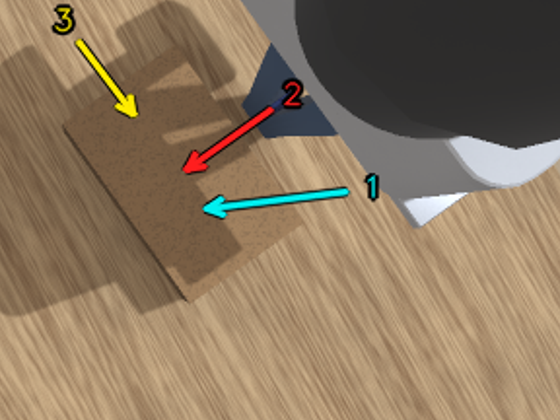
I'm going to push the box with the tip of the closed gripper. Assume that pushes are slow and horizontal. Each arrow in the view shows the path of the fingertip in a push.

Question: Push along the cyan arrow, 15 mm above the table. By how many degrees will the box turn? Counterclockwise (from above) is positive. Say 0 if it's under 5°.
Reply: -20

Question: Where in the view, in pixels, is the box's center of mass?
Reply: (178, 175)

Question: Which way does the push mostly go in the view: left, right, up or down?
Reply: left

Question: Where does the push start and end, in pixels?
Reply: From (345, 191) to (206, 208)
